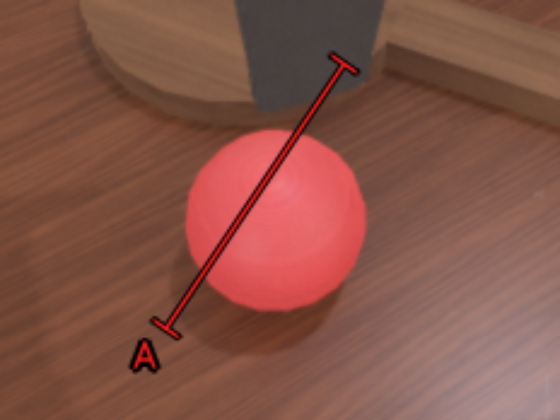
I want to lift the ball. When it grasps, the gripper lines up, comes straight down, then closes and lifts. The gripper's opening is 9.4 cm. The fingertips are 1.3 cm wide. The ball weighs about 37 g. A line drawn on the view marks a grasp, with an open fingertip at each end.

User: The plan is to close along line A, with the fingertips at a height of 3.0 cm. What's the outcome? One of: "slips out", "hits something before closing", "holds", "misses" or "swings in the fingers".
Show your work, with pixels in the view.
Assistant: Open fingertips: (165, 328) and (344, 63)
Way in: clear.
The fingers overlap it by 1.9 cm from their tips.
Width at the pads: 4.6 cm
Once gripped, the pads press on it about 15° from head-on.
Weight: about 37 g
Center of mass: (276, 219), 0.7 cm horizontally from the middle of where it's gripped
The pads can hold that.
Answer: holds
